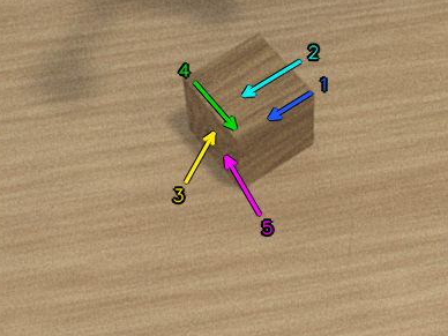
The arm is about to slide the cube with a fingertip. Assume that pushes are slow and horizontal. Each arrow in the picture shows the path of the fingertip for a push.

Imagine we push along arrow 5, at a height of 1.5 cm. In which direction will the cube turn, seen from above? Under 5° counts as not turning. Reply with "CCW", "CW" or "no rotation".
CW
